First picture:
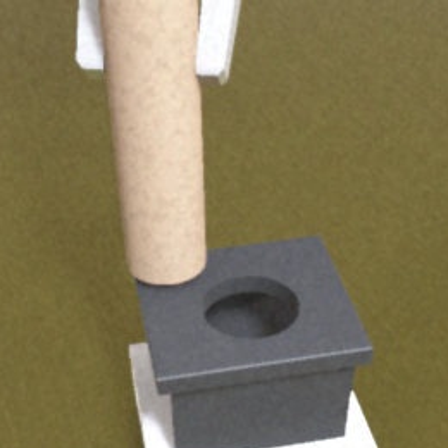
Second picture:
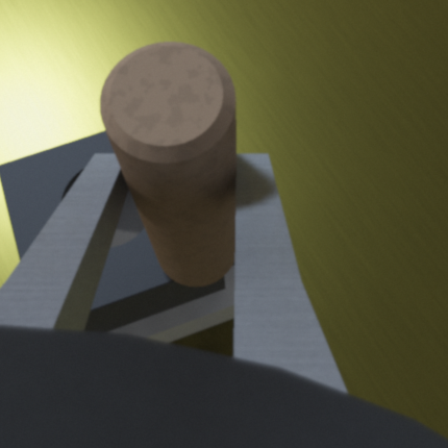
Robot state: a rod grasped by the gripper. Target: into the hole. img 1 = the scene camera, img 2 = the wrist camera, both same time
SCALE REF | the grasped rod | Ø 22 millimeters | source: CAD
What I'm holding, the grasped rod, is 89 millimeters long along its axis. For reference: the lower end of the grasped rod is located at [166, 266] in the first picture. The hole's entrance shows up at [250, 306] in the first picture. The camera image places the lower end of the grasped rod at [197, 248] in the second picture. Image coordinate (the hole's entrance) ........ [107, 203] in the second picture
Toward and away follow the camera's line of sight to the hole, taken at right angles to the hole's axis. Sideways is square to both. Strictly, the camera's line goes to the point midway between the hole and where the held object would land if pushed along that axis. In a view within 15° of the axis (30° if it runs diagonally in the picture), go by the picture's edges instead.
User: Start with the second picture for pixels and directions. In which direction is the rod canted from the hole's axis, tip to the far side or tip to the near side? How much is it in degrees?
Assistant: 2° to the far side
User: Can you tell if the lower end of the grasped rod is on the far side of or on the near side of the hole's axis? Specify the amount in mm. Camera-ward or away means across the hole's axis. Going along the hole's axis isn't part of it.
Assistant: 21.4 mm to the near side
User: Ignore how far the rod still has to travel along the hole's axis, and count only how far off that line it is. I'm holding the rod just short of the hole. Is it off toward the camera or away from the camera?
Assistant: It's off toward the camera.
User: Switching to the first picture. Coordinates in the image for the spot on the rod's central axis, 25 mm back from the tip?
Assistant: [161, 186]
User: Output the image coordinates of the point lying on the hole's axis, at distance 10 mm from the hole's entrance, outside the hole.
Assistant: [250, 276]
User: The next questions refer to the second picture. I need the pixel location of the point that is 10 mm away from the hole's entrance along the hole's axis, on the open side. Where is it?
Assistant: [101, 189]
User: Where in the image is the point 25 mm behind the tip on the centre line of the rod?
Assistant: [191, 219]
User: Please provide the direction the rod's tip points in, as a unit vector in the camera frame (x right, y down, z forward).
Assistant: [0.00, 0.40, 0.92]
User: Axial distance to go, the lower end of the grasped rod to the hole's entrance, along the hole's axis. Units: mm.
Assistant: 0.4 mm
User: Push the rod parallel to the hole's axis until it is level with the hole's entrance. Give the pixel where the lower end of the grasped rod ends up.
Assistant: [197, 248]
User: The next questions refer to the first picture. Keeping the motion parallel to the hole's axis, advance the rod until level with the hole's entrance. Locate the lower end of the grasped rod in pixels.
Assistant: [167, 268]
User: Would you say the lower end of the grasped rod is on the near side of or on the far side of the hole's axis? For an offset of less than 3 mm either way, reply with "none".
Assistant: far side
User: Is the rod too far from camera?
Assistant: Yes
